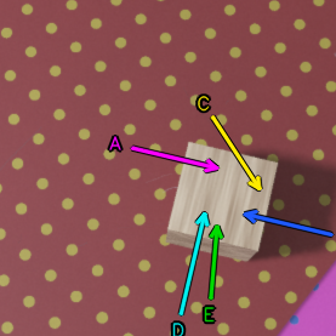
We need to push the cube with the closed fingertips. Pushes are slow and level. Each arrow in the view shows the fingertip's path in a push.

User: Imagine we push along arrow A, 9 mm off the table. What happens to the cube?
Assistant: It slides, and turns clockwise by about 35° (seen from above).
